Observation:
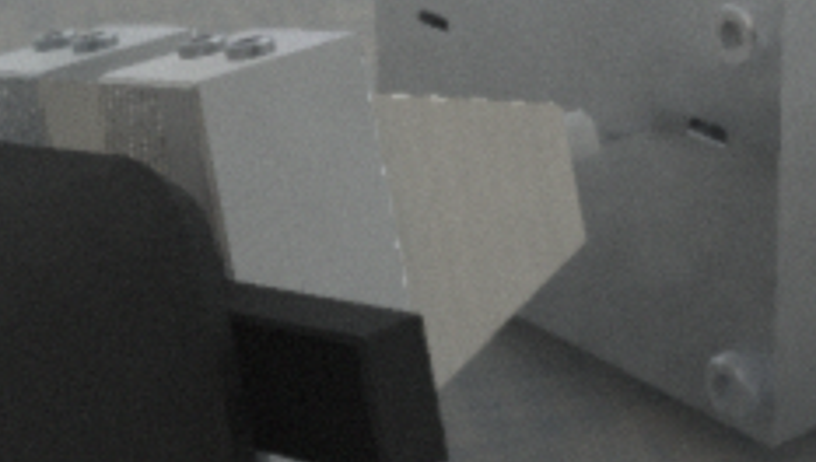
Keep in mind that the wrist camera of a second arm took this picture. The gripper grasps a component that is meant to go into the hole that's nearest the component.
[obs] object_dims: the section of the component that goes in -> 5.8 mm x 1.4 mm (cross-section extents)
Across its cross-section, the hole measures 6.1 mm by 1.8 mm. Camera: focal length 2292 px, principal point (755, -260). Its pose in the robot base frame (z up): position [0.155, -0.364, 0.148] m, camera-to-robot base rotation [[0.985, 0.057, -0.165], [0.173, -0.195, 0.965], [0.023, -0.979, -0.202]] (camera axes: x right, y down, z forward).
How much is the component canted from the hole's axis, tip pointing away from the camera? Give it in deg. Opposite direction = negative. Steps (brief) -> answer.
If it were straight, the component would be seen about 51° from end-on
It's seen about 50° from end-on
Its rear end leans 51 - 50 = 1° nearer to the camera, so its tip points further from the camera
So: 1

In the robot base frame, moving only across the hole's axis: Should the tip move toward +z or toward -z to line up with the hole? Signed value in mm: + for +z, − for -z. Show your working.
Move toward the bottom of the picture ≈ 2.7 mm, along [0.39, -0.27, -0.88]
Move further from the camera ≈ -8.8 mm, along [-0.72, 0.51, -0.47]
z: 2.7 × -0.88 + -8.8 × -0.47 = 1.8 mm
So: 1.8

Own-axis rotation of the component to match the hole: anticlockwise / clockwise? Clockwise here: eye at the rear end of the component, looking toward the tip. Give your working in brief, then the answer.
Across its tip, its midline runs from (634, 120) to (637, 133)
Matched to the hole, that would run from (636, 120) to (635, 133)
So it's rolled about 27° anticlockwise
So: Clockwise

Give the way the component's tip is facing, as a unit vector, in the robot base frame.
[0.57, 0.82, -0.06]

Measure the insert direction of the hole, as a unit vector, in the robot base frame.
[0.57, 0.82, 0.00]

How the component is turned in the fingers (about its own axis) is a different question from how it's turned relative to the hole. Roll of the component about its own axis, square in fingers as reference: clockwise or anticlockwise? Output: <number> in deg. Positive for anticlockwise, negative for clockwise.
14

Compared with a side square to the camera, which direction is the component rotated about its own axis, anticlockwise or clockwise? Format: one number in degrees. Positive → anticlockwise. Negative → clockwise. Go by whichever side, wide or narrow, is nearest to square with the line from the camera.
2

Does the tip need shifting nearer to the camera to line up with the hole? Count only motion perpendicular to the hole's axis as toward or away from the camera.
Yes

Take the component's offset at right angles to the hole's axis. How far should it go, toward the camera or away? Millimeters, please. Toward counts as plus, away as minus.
+8.8 mm
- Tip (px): (636, 127)
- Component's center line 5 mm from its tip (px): (601, 135)
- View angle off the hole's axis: 50°
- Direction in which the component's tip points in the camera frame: [0.70, -0.07, 0.71]
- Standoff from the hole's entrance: 1.9 mm
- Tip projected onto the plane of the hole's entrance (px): (649, 122)
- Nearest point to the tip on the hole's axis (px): (693, 134)
